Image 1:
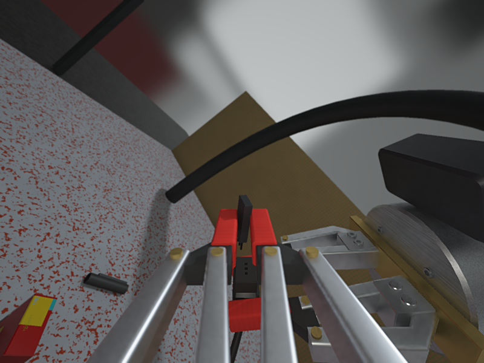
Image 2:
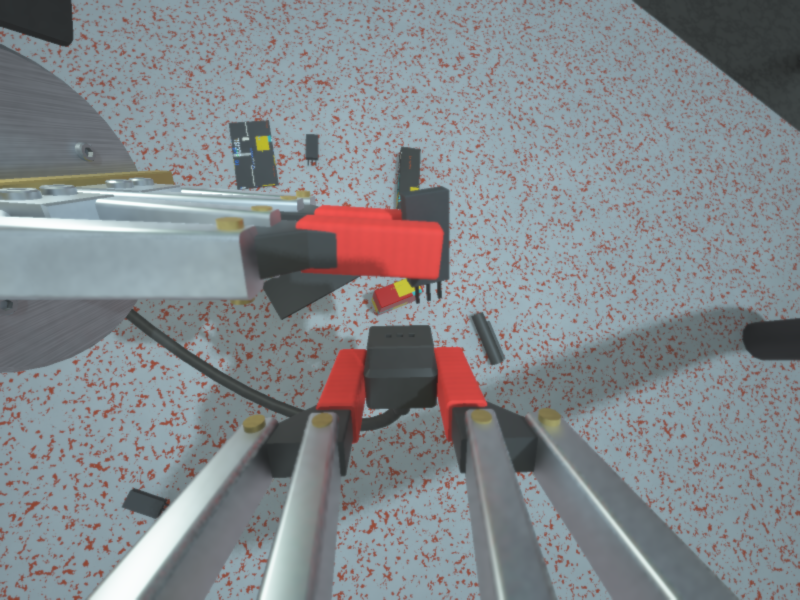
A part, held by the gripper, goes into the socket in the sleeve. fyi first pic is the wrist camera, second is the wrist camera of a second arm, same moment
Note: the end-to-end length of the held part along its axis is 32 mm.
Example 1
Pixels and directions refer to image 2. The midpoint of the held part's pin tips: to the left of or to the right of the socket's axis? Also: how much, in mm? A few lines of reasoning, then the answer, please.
Tip at [428, 300], socket at [400, 335]
Gap along the axis ≈ 9.6 mm
Pushed straight in, it lands at [428, 327]
Its miss has a component of 28.0 px to the right
Scale that way ≈ 3.24 px/mm
Offset = 28.0 / 3.24 = 8.6 mm
So: right, 8.6 mm
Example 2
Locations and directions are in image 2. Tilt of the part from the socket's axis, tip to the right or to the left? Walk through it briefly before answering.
Tip at [428, 300]
30 mm back along its center line: [424, 199]
If it were straight, that would be at [431, 196]
The difference has a component of 6.9 px to the left
At about 3.93 px/mm, that's 6.9 / 3.93 = 1.8 mm
Its rear end leans asin(1.8 / 30) = 3° that way, so its tip points to the right
So: right
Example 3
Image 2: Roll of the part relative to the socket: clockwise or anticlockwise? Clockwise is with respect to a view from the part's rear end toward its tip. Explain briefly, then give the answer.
Across its tip, its midline runs from [416, 303] to [441, 297]
Matched to the socket, that would run from [415, 301] to [442, 299]
So it's rolled about 16° anticlockwise
So: anticlockwise
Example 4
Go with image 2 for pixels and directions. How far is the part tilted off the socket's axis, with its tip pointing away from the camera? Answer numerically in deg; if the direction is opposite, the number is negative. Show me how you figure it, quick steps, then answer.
If it were straight, the part would be seen about 64° from end-on
It's seen about 58° from end-on
Its rear end leans 64 - 58 = 6° nearer to the camera, so its tip points further from the camera
So: 6
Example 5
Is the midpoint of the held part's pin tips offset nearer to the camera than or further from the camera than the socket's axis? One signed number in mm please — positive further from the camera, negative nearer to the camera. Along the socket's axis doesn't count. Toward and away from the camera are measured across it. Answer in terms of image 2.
4.5
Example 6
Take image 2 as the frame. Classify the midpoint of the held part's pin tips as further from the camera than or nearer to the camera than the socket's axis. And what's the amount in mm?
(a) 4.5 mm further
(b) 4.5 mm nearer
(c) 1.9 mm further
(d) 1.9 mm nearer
a
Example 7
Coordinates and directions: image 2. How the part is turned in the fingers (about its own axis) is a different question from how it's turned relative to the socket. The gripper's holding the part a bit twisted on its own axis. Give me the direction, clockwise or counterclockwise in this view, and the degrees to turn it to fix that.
Clockwise, 15°
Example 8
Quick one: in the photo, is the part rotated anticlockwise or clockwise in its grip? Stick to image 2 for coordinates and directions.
It's rotated anticlockwise in its grip.
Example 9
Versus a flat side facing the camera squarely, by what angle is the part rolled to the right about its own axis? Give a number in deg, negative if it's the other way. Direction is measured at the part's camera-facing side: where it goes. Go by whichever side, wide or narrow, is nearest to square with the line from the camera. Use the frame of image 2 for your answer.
20
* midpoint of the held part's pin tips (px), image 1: [239, 244]
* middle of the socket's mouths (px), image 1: [245, 268]
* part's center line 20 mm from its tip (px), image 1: [243, 218]
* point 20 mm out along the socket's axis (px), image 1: [246, 240]
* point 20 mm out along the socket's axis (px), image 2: [398, 273]
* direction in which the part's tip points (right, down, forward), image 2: [0.08, 0.84, 0.53]
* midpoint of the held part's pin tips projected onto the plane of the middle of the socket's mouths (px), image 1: [239, 257]
